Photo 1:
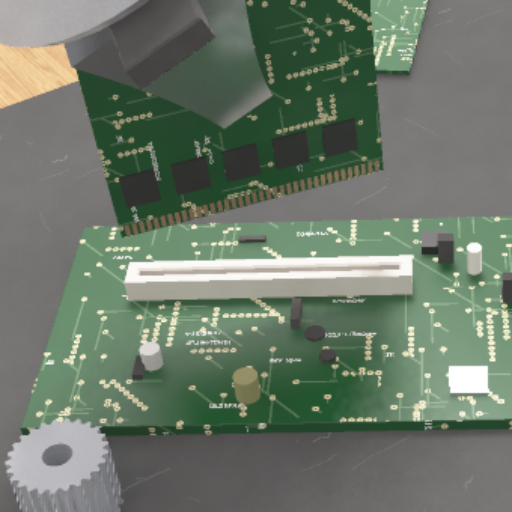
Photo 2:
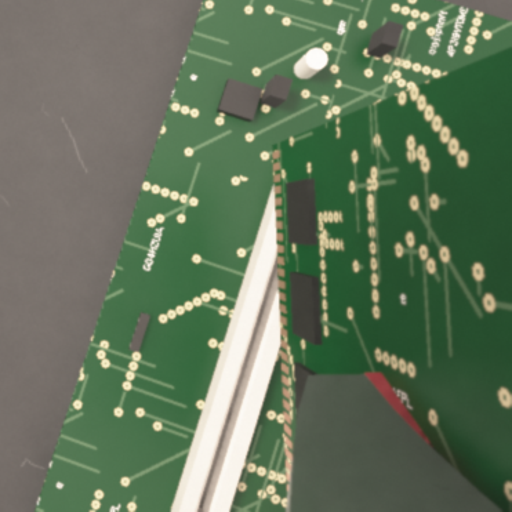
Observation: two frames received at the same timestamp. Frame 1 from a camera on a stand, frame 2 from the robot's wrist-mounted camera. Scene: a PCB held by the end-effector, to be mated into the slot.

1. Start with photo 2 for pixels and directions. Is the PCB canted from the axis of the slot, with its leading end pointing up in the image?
Yes

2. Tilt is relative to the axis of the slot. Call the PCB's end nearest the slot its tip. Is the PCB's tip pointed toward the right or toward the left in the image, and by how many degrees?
Toward the left, 2°

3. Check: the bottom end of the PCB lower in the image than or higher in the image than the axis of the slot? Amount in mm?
1.2 mm lower

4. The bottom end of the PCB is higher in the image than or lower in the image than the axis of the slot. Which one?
Lower

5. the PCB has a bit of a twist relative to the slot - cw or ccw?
ccw

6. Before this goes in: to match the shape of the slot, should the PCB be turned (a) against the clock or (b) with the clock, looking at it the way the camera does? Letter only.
b
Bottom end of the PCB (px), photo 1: (254, 202)
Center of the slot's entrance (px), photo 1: (268, 268)
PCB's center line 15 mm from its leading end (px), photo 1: (247, 158)
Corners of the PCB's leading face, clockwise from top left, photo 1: (126, 233), (376, 168), (378, 171), (128, 237)
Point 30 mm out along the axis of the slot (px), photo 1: (257, 183)
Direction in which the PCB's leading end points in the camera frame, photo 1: [0.07, 0.71, 0.71]
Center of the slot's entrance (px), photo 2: (257, 337)
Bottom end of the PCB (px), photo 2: (285, 365)
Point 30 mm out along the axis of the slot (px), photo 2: (303, 366)
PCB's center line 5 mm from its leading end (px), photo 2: (295, 372)
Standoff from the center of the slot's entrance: 23.5 mm
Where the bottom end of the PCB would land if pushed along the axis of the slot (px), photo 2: (253, 343)
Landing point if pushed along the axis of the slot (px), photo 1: (263, 267)

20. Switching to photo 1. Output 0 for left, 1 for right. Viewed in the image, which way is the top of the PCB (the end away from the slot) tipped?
0

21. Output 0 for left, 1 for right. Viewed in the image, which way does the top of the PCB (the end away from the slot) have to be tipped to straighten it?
1

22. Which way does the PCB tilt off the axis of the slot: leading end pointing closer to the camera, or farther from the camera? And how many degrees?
2° farther

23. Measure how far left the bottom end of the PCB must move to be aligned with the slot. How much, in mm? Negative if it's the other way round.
-1.4

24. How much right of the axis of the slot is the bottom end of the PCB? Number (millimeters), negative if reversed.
-1.4
